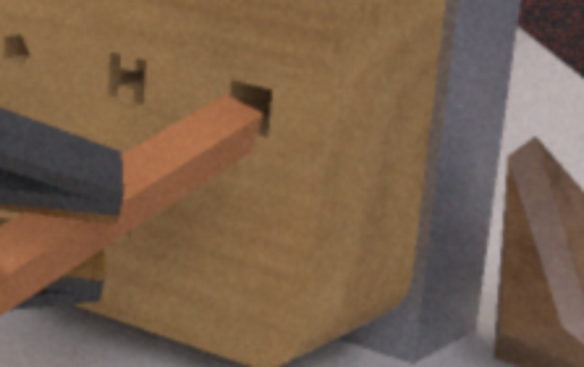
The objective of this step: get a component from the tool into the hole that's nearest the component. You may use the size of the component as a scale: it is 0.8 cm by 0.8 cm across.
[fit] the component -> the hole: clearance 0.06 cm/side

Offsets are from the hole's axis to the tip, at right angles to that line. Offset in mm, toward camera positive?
4 mm

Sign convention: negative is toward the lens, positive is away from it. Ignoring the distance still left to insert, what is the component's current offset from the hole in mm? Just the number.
-4

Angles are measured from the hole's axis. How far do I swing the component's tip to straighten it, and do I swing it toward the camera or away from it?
3.2°, toward the camera

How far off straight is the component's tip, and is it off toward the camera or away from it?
3.2°, away from the camera

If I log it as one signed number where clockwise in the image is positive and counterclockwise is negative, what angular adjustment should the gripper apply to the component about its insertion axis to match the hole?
-15.8°

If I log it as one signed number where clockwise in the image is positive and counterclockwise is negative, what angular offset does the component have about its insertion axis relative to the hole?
15.8°

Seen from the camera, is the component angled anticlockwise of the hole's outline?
No

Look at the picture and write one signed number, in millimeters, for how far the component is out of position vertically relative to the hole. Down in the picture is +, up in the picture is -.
+2 mm

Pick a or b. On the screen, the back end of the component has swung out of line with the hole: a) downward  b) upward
a

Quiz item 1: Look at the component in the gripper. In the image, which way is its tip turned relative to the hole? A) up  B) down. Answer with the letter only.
A
